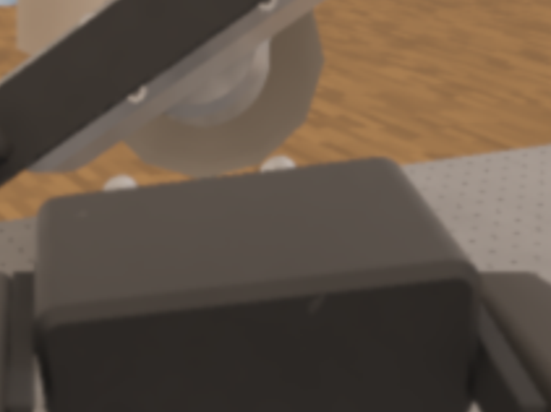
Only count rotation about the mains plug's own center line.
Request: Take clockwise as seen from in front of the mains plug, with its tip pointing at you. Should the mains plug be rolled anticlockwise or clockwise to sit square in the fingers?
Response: Anticlockwise
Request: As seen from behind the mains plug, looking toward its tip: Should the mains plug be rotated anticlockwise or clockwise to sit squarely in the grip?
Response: Clockwise
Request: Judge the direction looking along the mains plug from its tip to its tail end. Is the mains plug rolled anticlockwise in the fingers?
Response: No
